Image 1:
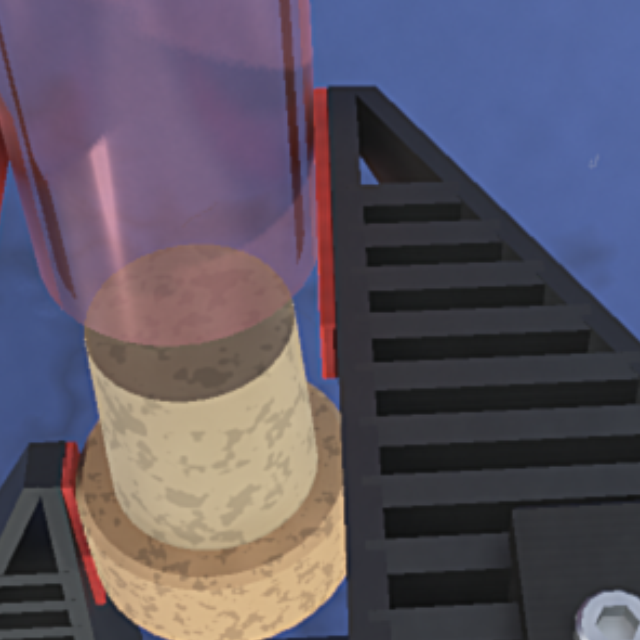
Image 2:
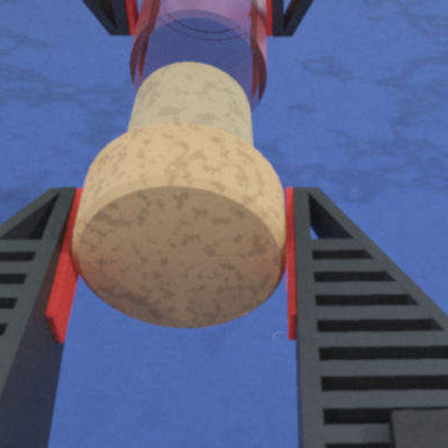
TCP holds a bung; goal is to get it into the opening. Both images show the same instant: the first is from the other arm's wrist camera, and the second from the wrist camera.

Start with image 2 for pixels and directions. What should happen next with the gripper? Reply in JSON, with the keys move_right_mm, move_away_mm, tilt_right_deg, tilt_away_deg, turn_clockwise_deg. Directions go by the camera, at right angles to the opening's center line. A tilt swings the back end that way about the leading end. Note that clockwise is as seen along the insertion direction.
{"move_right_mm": 0.3, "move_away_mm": -0.5, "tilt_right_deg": -1, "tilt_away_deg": 1, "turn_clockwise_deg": 0}

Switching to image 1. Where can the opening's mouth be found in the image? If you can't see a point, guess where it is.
[180, 236]

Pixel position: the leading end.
[190, 319]

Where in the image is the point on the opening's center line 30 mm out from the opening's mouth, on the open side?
[210, 430]

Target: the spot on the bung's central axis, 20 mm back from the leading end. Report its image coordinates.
[211, 440]

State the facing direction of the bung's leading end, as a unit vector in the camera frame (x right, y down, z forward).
[0.01, -0.66, -0.75]

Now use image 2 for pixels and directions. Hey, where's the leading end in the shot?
[193, 113]

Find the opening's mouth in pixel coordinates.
[198, 74]

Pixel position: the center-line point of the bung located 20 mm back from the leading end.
[187, 185]

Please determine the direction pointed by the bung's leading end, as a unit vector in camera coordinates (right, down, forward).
[-0.06, -0.74, 0.67]

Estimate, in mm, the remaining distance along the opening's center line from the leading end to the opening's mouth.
12 mm

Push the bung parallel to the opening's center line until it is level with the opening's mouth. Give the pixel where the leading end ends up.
[197, 76]

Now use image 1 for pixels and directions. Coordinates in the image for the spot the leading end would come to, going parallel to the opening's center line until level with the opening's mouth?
[176, 233]

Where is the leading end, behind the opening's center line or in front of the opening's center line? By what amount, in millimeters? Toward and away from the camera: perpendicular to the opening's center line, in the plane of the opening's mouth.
0 mm

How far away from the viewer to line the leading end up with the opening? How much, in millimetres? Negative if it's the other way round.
0
